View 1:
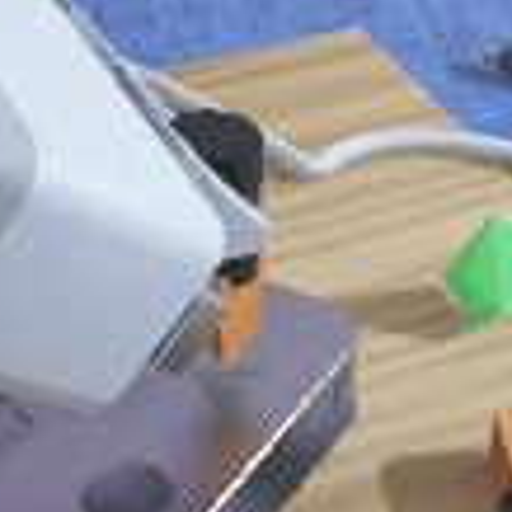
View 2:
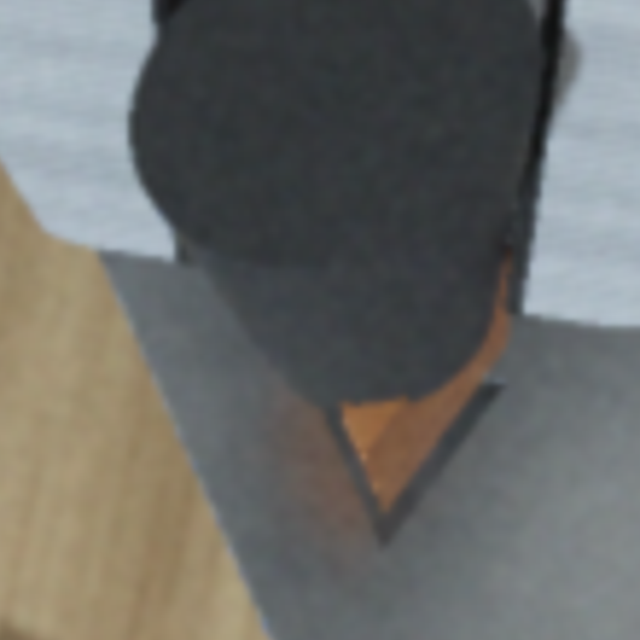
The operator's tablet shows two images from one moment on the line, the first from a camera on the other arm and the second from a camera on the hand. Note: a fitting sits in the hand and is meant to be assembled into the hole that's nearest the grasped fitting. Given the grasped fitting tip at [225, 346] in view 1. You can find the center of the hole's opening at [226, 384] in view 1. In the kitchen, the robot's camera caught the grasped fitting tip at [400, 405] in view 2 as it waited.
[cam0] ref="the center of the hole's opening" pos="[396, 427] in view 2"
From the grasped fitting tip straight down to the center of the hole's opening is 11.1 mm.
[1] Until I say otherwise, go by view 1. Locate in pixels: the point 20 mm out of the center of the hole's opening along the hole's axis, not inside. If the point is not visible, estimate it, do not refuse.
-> [223, 313]

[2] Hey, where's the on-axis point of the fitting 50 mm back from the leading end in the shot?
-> [217, 161]

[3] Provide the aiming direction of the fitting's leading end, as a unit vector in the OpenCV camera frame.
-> [0.01, 0.65, 0.76]

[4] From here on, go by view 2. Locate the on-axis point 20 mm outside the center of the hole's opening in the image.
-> [407, 385]

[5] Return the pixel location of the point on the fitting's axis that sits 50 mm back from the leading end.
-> [347, 154]

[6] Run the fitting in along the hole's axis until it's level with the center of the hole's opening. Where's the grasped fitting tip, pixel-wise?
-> [394, 426]

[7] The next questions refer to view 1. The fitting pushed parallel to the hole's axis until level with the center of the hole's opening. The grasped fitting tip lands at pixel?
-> [226, 385]

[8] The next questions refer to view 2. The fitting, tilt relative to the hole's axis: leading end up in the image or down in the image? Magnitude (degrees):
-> Down, 3°

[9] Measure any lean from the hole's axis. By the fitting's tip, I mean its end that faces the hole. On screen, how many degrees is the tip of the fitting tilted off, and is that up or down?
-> 3°, down

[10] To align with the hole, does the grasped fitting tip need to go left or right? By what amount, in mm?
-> Right, 0.1 mm

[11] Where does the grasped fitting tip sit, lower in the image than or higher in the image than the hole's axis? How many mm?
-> Higher, 0.1 mm

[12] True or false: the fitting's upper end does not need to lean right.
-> false

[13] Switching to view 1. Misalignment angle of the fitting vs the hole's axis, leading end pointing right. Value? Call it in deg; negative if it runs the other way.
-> 0

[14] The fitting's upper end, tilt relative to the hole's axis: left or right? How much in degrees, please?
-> 0°
